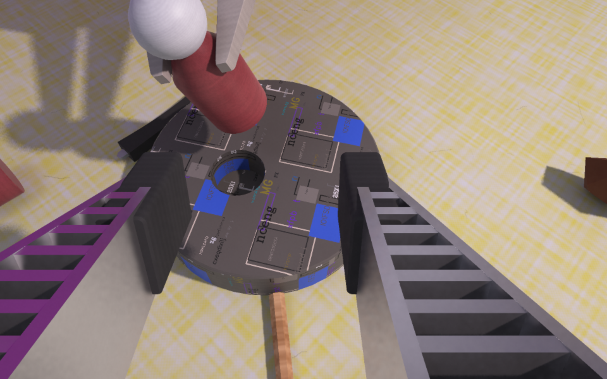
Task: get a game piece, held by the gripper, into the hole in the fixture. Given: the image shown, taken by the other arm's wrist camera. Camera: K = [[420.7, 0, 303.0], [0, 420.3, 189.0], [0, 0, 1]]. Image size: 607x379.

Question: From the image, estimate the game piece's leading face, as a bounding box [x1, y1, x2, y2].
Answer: [212, 81, 266, 133]

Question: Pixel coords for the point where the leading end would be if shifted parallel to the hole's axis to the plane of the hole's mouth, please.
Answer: [246, 151]

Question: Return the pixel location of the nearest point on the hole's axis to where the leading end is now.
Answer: [228, 129]

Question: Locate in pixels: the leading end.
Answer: [238, 106]

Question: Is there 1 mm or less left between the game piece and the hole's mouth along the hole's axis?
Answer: no

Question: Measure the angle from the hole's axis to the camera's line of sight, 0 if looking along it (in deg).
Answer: 34°

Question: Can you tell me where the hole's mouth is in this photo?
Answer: [237, 171]

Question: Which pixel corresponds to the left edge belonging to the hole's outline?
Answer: [210, 176]

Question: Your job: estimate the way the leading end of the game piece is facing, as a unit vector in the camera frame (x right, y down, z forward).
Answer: [0.26, 0.31, 0.92]

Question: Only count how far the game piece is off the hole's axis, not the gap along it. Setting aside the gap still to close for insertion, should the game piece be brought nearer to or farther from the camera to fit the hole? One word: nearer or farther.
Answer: nearer

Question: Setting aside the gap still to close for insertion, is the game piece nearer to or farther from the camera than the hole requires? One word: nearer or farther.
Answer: farther

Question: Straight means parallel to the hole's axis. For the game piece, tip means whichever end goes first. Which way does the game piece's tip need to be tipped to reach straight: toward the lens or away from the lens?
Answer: Toward the lens, by 8°.

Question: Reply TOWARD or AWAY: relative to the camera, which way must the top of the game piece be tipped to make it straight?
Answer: AWAY

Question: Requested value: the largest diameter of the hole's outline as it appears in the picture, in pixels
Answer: 55 px

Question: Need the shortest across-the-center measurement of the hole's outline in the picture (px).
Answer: 45 px

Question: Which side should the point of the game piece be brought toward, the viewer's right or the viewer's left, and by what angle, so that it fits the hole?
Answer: The viewer's left, 18°

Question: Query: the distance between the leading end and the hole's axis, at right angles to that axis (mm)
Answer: 13.0 mm
